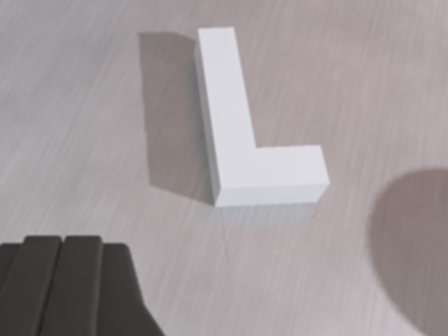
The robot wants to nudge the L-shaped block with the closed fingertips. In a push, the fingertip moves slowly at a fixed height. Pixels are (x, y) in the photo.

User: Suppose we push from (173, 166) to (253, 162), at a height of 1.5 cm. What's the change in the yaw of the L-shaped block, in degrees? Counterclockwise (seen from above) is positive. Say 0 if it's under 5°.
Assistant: 32
